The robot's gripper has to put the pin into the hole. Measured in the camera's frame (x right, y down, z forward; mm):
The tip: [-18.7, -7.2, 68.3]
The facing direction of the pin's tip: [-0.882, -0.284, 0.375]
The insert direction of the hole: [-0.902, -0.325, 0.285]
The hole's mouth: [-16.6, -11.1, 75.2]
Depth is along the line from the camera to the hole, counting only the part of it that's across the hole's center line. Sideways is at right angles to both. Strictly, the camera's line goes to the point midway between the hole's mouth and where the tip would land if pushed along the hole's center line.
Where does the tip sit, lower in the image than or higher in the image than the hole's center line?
Lower
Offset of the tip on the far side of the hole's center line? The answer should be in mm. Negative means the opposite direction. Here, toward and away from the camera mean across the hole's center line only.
-7.0
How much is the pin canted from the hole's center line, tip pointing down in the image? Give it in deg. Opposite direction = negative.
2
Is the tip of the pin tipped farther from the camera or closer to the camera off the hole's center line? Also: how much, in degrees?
Farther, 5°
